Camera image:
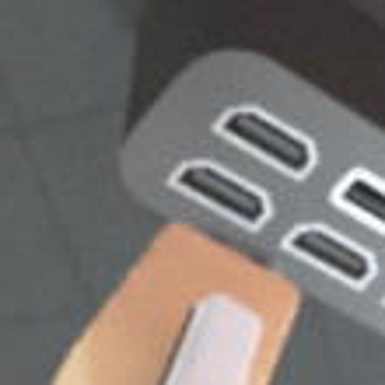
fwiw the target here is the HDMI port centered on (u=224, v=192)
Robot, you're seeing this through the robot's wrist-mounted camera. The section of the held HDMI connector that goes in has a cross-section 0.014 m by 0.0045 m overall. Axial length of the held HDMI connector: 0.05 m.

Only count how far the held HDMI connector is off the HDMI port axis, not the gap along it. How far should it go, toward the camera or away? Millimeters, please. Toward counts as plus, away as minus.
-3.6 mm
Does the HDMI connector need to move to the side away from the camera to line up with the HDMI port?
Yes
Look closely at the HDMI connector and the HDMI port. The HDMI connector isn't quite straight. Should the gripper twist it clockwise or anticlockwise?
clockwise
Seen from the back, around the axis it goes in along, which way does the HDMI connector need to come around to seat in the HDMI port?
Clockwise
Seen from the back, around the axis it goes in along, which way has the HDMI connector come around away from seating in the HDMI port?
Counterclockwise
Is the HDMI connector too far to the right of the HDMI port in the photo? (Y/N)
Y
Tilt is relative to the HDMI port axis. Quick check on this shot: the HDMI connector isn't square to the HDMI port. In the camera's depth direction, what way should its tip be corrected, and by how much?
Toward the camera, 14°
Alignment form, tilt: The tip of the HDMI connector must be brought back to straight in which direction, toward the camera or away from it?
The tip must be brought back 14° toward the camera.
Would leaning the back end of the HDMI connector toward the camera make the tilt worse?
Yes
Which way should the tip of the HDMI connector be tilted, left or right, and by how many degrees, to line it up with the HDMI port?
Left, 12 degrees
